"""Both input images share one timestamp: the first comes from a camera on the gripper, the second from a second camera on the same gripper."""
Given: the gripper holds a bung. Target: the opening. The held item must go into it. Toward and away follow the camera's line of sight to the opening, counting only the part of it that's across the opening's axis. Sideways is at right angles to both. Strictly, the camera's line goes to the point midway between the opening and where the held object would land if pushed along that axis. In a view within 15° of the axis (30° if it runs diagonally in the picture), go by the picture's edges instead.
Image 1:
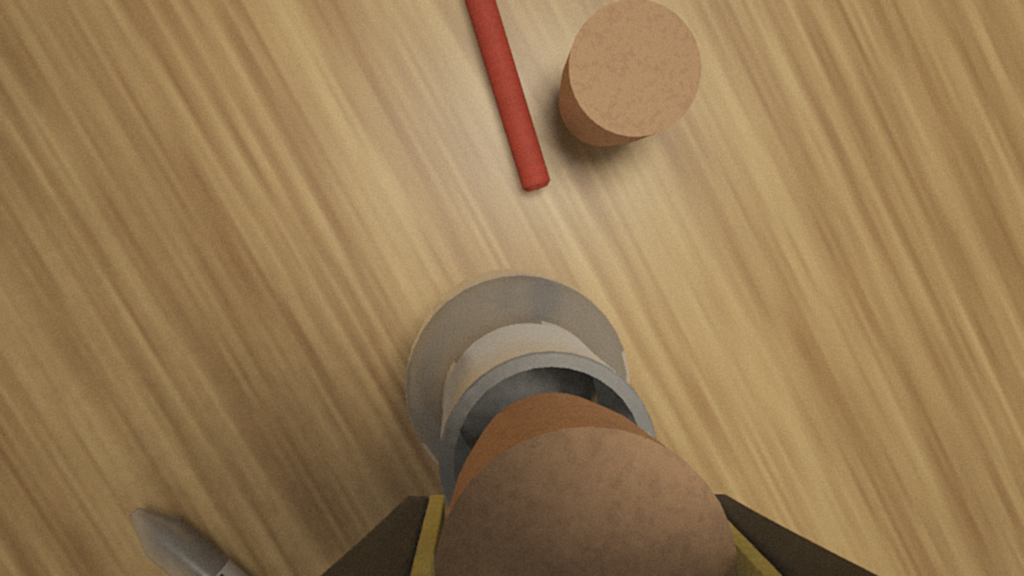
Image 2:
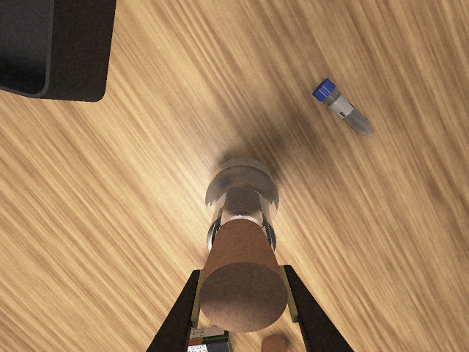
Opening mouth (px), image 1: (549, 461)
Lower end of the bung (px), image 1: (552, 472)
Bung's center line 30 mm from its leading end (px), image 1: (574, 540)
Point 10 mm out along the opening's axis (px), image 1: (558, 481)
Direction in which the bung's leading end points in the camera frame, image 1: [-0.04, -0.02, 1.00]
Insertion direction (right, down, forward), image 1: [-0.08, -0.07, 0.99]
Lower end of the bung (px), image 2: (240, 241)
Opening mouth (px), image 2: (241, 242)
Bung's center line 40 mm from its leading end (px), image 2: (243, 297)
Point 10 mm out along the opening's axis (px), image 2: (241, 253)
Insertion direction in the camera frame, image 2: [0.04, -0.26, 0.96]
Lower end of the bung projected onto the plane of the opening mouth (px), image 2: (240, 240)
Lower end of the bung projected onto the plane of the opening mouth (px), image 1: (551, 470)
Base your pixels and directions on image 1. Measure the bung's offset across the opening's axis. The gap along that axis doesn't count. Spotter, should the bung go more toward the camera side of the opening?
Yes
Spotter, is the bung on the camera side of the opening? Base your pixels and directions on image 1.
No
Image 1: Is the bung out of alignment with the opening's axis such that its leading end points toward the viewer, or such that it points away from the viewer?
Away
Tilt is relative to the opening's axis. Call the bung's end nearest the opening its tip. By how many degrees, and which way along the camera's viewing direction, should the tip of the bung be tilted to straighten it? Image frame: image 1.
3° toward the camera
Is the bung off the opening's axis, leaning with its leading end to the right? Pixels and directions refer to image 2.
No
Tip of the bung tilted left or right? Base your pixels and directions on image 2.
Left
